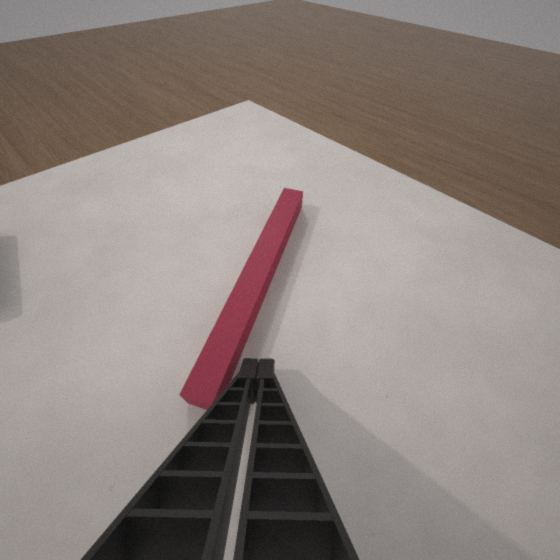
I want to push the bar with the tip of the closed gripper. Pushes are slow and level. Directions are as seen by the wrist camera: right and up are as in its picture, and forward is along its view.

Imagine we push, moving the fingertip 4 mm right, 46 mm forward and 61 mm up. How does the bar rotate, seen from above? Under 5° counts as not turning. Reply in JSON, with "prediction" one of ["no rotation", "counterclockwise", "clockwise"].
{"prediction": "no rotation"}
